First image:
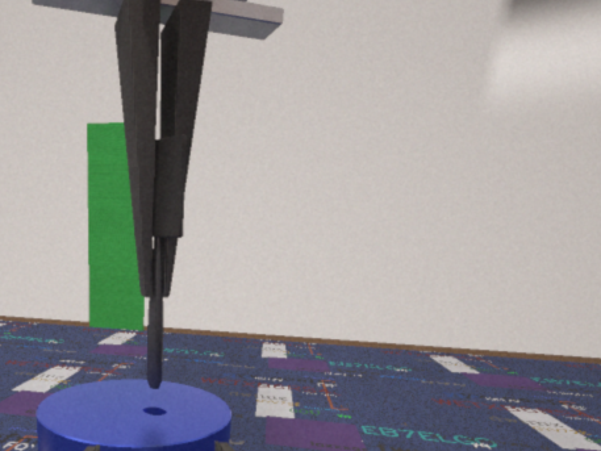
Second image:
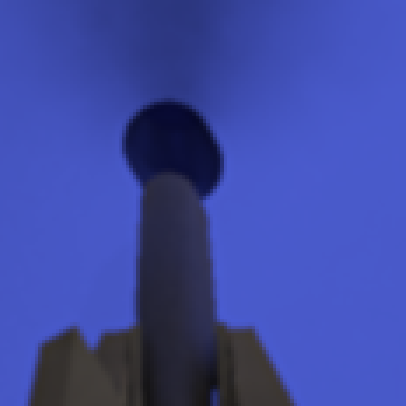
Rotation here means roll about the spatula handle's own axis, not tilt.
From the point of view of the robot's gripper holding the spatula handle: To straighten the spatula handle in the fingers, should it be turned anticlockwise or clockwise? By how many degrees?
Clockwise, 28°
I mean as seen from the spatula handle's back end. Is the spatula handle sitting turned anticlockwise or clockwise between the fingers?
Anticlockwise
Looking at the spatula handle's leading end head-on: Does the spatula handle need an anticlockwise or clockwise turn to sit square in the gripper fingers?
Anticlockwise
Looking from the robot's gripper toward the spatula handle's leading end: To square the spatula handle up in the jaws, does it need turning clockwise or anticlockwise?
Clockwise
